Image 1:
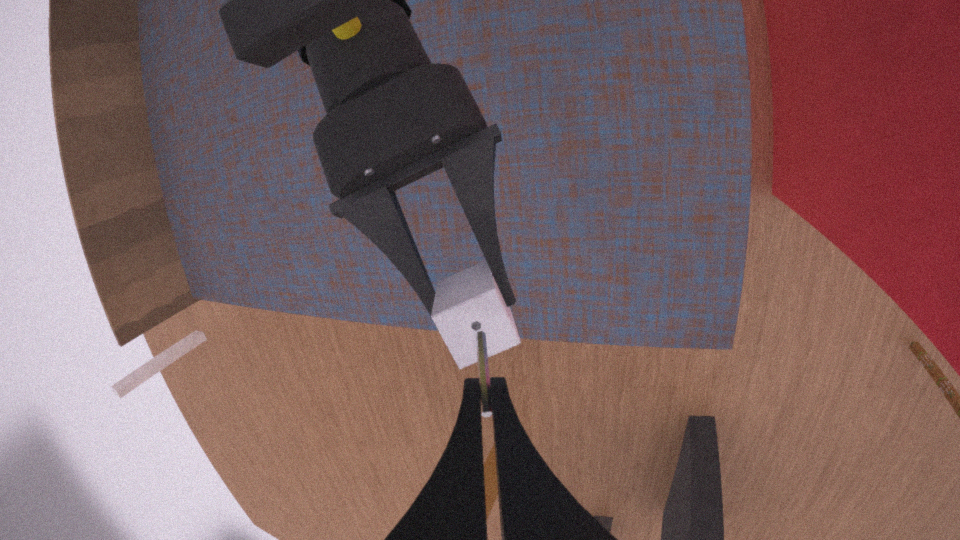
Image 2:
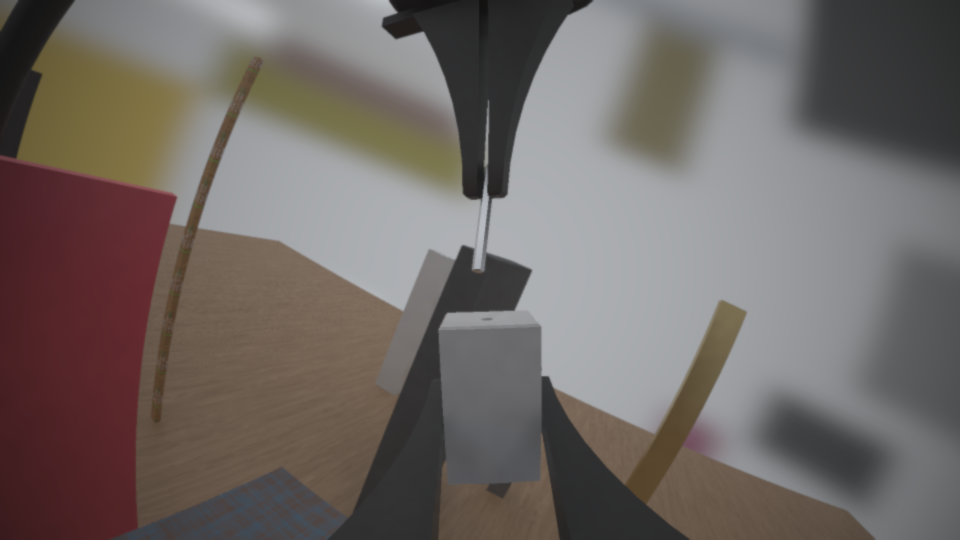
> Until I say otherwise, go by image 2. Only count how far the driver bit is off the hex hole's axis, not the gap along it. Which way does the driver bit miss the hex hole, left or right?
left
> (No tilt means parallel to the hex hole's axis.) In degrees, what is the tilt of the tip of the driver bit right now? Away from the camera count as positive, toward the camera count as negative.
-20°
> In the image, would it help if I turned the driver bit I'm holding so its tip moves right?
Yes
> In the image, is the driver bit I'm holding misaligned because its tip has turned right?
No
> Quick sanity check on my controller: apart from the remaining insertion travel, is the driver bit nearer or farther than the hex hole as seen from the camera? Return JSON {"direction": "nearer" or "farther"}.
{"direction": "nearer"}
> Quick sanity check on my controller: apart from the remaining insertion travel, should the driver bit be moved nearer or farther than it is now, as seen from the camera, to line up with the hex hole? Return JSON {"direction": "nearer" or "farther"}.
{"direction": "farther"}
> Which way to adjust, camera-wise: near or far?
Far.
